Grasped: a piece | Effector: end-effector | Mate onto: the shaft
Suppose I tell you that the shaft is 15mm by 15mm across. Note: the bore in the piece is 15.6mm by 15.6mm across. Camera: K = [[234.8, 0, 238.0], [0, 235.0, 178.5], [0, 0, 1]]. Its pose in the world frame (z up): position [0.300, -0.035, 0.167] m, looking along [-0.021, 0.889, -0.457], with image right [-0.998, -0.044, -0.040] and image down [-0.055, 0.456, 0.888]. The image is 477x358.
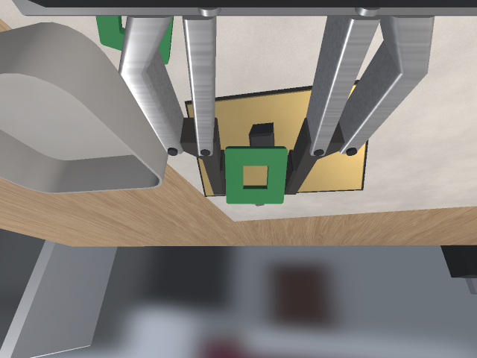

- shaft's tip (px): [261, 145]
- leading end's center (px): [255, 174]
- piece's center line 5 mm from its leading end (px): [255, 177]
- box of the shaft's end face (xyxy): [251, 135, 271, 155]
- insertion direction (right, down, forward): [0.15, -0.43, 0.89]
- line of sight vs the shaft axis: 18 degrees
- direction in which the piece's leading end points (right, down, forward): [0.00, -0.40, 0.92]
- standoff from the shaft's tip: 4 mm
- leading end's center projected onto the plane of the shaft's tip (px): [255, 171]
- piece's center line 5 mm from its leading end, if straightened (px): [254, 177]
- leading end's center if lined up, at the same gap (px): [260, 147]

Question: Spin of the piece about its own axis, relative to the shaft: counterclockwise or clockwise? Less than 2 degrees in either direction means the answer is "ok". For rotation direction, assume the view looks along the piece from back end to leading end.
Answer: clockwise

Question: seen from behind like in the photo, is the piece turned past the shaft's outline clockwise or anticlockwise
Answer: clockwise

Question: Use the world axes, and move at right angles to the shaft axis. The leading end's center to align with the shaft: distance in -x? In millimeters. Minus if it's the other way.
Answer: 2

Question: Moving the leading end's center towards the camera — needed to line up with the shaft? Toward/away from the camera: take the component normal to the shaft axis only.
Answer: yes

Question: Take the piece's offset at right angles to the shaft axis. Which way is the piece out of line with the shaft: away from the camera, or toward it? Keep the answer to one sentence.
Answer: It is out of line away from the camera.

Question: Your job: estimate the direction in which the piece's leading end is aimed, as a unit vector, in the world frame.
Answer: [0.00, 0.63, -0.78]

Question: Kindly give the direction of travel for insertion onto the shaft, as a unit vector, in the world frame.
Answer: [-0.14, 0.59, -0.79]

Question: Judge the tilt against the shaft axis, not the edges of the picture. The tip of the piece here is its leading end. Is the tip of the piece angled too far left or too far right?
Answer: Too far left

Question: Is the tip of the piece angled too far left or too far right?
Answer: Too far left

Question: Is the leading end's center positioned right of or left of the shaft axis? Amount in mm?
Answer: 0 mm

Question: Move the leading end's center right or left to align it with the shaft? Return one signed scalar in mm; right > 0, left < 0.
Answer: 0
